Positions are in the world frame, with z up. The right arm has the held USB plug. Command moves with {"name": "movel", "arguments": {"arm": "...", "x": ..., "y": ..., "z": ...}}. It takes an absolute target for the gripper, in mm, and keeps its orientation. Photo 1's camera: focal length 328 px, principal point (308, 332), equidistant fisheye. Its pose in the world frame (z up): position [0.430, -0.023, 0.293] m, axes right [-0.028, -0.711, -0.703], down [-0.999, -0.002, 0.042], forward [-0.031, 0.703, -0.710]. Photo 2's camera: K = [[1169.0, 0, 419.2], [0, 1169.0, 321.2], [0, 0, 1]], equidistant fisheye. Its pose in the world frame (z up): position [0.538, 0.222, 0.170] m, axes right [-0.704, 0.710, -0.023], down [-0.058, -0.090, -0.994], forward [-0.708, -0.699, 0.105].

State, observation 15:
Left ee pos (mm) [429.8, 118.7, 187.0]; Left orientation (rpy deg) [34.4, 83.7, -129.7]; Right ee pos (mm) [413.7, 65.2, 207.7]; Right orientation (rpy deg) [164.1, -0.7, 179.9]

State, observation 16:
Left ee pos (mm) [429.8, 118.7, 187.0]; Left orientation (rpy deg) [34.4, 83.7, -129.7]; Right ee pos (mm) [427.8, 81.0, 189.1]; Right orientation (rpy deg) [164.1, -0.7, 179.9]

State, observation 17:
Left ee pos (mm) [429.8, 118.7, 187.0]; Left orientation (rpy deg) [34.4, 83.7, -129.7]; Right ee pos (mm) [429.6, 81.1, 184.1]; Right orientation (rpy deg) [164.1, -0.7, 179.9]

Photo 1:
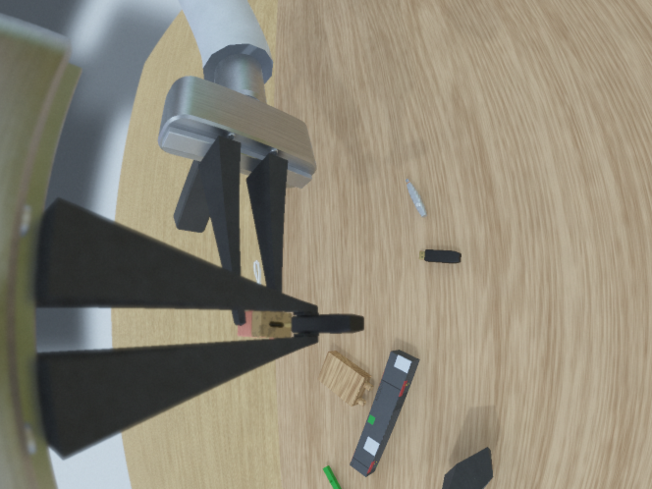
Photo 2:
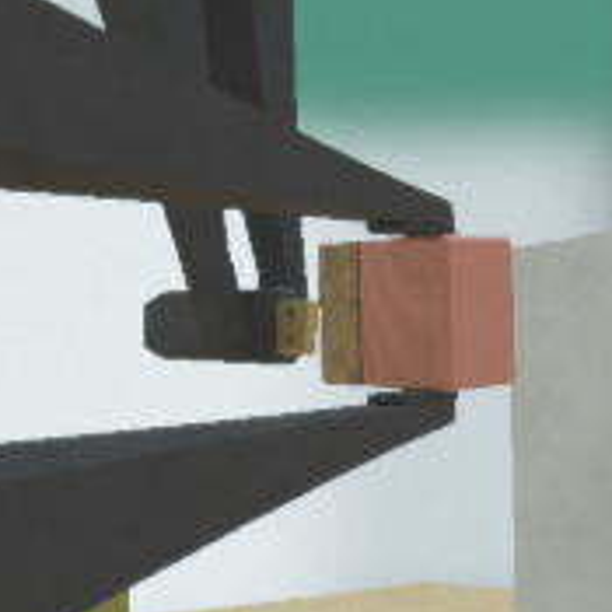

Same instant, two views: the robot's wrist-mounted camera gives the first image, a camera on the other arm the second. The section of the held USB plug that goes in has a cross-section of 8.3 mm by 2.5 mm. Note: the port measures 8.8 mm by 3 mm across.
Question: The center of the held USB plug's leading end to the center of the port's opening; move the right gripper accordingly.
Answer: {"name": "movel", "arguments": {"arm": "right", "x": 429.9, "y": 90.5, "z": 185.3}}

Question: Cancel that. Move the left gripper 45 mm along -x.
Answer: {"name": "movel", "arguments": {"arm": "left", "x": 384.8, "y": 118.7, "z": 187.0}}

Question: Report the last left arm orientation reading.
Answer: [34.4, 83.7, -129.7]
